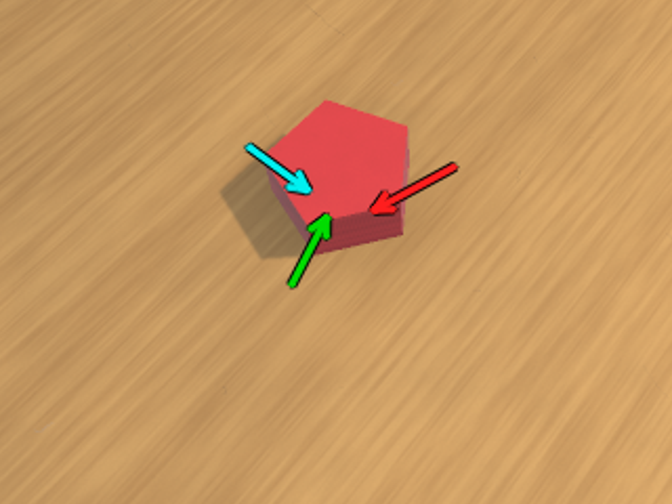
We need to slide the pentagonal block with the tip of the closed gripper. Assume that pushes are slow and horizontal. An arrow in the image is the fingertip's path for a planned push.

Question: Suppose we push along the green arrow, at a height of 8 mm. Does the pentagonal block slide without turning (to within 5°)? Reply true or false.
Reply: true
